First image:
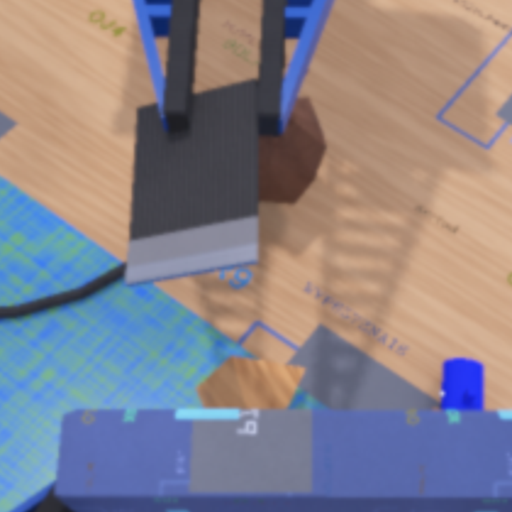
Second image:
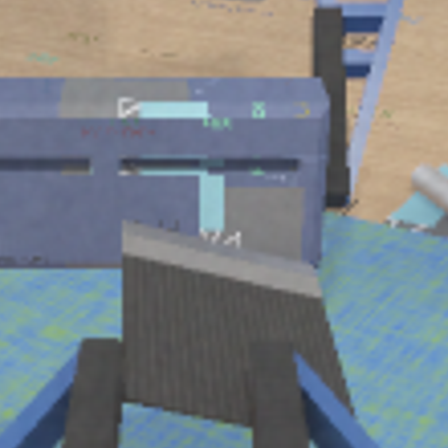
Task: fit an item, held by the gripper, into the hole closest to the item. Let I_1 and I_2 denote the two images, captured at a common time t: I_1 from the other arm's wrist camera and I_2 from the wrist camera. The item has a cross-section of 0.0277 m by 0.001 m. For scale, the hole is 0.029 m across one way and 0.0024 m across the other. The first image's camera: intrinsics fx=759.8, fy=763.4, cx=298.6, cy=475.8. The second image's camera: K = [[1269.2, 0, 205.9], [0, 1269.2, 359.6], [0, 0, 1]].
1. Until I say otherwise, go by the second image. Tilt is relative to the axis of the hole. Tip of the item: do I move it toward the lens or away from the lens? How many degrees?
Away from the lens, 2°
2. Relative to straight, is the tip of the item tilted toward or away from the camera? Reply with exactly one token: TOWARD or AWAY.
TOWARD
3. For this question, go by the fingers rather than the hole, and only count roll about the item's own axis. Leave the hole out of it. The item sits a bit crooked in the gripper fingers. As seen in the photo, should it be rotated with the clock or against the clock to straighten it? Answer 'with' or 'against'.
against
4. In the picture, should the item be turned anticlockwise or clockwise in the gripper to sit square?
anticlockwise
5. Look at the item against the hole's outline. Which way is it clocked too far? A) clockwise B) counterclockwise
A
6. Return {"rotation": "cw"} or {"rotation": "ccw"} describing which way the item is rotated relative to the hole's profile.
{"rotation": "cw"}
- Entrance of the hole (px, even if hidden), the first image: (182, 425)
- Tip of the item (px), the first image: (190, 274)
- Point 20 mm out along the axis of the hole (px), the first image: (187, 326)
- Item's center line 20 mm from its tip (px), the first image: (193, 188)
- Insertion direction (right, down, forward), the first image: [-0.01, 0.96, -0.28]
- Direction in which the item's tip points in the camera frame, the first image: [0.02, 0.95, -0.32]
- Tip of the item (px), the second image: (218, 245)
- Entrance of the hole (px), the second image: (210, 166)
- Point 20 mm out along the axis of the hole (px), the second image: (215, 214)
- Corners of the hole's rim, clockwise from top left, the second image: (120, 159), (300, 159), (300, 173), (120, 173)
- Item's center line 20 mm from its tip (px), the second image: (229, 316)
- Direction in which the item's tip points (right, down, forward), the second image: [-0.06, -0.52, 0.85]
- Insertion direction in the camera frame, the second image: [-0.03, -0.49, 0.87]
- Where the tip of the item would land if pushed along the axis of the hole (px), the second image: (210, 166)
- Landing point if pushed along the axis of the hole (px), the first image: (182, 425)
